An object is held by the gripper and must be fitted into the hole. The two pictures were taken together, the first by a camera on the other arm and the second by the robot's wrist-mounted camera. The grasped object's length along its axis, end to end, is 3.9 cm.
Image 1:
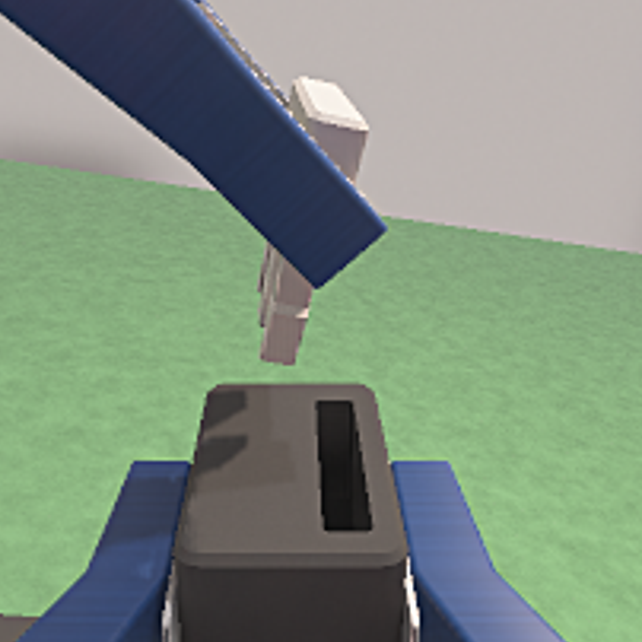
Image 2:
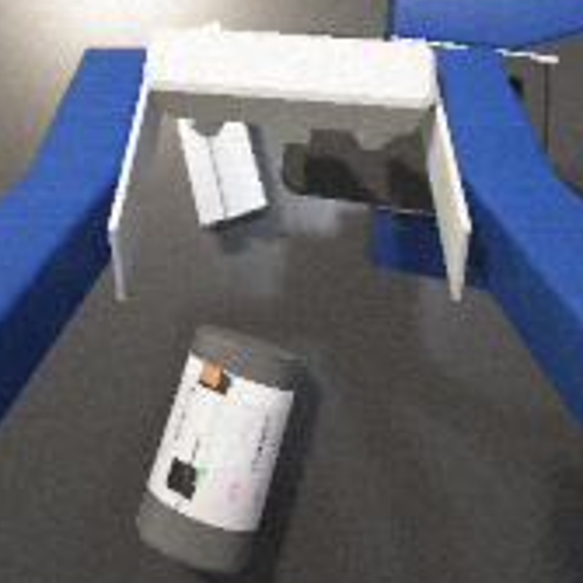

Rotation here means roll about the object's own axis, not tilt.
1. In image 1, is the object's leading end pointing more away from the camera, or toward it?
away
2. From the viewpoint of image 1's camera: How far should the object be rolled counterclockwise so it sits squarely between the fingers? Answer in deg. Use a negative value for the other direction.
4
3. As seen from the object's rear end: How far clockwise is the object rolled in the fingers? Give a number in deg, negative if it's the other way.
4
